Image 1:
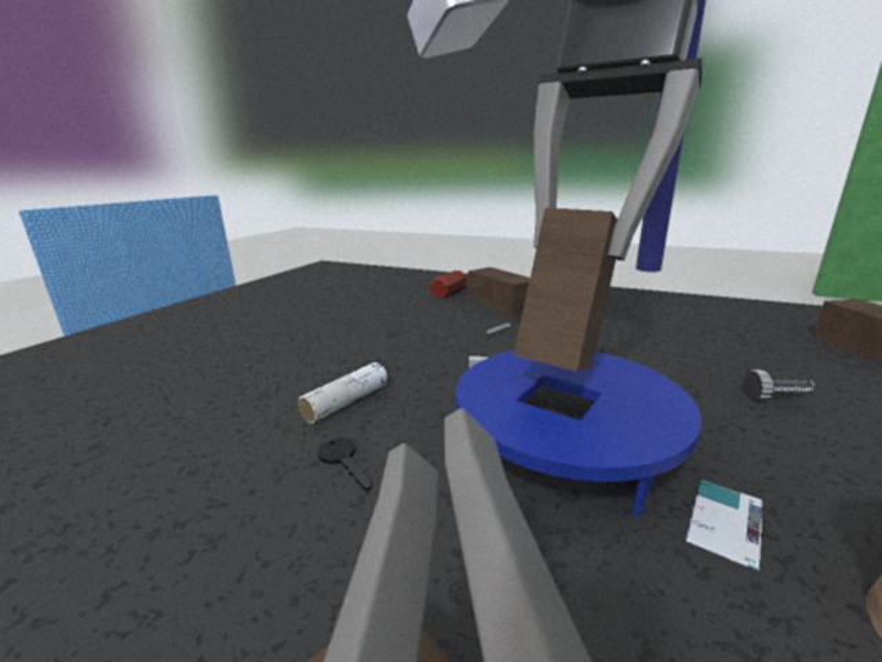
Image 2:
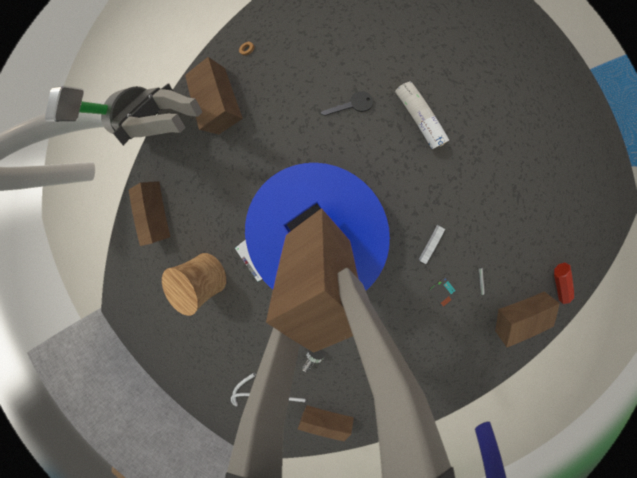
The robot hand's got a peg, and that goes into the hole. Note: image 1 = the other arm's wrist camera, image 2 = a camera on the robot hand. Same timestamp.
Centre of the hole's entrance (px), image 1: (559, 395)
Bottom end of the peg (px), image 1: (553, 362)
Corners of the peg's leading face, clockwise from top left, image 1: (513, 355), (534, 354), (591, 368), (576, 371)
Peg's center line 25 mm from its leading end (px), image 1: (562, 322)
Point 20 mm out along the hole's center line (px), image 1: (562, 365)
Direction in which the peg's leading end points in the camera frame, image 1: [-0.19, 0.98, 0.08]
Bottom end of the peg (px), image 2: (318, 238)
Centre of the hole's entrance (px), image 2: (311, 232)
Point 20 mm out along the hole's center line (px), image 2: (305, 237)
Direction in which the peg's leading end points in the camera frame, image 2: [0.00, -0.52, 0.86]
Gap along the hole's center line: 18 mm
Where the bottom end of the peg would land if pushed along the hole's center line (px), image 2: (322, 233)
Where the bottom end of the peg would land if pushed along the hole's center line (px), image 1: (551, 387)
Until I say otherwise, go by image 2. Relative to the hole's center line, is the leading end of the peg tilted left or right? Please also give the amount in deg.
11° left
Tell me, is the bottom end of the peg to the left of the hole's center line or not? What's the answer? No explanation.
No
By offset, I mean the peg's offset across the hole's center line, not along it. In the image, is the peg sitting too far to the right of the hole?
Yes
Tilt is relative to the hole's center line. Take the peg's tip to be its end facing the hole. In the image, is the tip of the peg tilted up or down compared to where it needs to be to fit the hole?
up
